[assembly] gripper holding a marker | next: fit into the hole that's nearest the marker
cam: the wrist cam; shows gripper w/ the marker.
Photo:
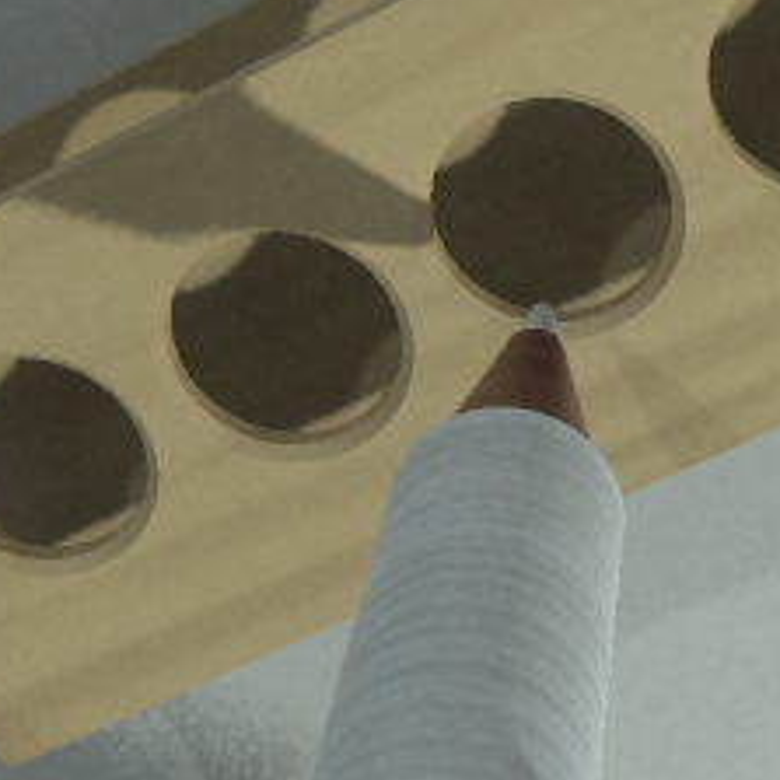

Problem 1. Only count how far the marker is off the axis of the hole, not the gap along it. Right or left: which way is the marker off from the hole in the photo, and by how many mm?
Right, 1 mm
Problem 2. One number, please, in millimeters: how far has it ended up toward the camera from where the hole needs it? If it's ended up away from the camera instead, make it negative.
-4 mm
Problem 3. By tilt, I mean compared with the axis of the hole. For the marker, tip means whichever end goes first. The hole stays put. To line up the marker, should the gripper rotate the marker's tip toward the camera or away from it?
Rotate the tip 2° toward the camera.
